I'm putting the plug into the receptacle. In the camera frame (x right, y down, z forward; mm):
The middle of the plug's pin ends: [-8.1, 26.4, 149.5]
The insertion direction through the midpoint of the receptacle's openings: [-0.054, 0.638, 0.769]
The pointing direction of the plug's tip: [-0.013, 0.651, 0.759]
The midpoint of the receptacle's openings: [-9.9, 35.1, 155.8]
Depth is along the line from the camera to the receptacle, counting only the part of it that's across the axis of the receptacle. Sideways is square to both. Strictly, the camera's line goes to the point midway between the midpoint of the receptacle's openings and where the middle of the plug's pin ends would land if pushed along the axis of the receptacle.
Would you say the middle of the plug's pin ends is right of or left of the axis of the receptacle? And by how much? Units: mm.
1.4 mm right

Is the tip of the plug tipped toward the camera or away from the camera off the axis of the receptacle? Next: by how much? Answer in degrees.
1.0° toward

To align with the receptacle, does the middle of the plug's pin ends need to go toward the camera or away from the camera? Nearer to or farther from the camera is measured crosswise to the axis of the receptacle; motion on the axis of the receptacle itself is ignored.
toward

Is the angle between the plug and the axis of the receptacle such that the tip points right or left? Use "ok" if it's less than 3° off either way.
ok
